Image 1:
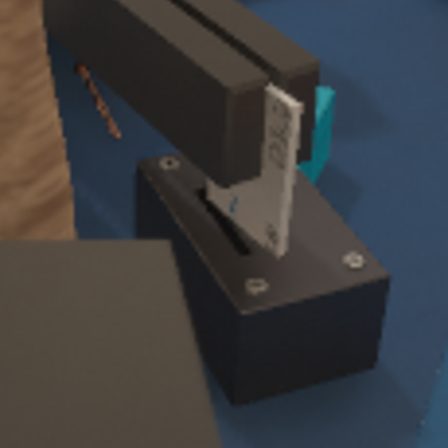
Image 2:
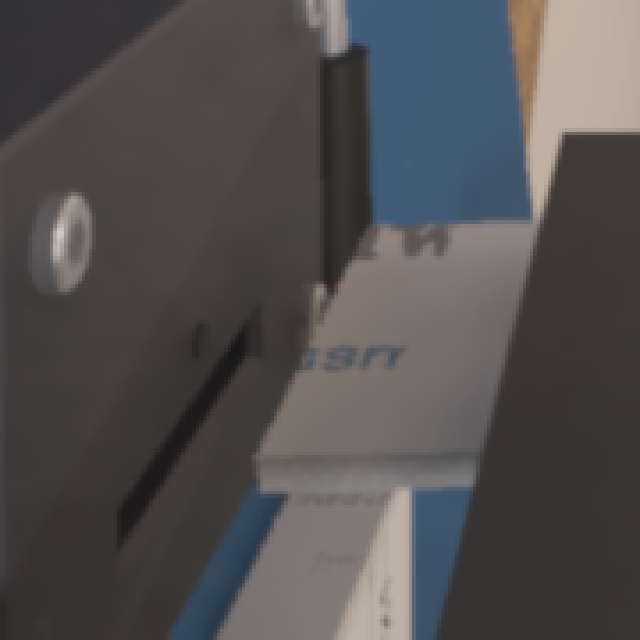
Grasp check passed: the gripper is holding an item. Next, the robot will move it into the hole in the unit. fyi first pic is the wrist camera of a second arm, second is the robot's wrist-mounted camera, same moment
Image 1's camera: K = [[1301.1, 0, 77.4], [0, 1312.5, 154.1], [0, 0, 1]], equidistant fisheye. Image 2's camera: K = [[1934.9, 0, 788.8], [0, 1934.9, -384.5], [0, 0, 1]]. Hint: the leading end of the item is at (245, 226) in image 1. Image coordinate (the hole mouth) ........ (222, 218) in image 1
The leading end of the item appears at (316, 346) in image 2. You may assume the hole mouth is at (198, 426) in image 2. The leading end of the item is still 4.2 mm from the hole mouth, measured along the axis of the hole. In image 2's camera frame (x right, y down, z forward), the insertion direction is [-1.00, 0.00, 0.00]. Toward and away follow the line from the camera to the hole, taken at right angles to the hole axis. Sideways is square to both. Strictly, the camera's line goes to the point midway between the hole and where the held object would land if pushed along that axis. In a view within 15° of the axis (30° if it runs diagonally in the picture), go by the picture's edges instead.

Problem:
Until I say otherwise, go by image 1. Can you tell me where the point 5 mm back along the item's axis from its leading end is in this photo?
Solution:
(247, 204)
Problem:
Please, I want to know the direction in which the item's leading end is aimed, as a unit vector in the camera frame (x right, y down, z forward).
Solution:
[-0.01, 0.87, 0.49]
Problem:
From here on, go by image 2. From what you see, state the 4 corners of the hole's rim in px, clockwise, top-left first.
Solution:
(258, 313), (259, 353), (122, 569), (121, 518)
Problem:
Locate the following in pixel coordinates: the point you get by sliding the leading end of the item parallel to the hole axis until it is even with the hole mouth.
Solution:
(245, 346)
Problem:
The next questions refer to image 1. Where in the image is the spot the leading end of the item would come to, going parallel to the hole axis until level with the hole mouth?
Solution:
(243, 243)
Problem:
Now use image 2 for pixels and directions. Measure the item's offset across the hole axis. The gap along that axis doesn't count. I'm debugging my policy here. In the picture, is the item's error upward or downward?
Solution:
Upward
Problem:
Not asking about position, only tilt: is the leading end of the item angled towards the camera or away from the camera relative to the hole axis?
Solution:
away
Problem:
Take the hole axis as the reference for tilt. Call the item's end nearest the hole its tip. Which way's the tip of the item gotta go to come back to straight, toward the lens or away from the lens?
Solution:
Toward
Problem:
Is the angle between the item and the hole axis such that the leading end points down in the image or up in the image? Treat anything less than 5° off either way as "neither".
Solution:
neither
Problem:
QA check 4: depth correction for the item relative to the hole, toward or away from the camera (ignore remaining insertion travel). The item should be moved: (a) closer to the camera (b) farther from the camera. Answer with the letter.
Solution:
a
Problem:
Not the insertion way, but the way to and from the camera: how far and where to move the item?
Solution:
8.3 mm closer to the camera
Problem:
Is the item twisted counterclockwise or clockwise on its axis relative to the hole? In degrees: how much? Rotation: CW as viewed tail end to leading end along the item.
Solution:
9.0° counterclockwise
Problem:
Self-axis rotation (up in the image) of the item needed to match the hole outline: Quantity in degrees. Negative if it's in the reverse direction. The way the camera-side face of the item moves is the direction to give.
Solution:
+9.0
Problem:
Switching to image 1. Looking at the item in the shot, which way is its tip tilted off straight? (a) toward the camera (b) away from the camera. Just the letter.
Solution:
a
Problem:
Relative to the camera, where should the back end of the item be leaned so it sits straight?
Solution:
Toward the camera
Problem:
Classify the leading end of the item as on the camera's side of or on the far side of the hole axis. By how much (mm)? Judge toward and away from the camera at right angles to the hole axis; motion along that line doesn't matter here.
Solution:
8.1 mm to the camera's side
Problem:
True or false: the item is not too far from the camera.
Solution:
True
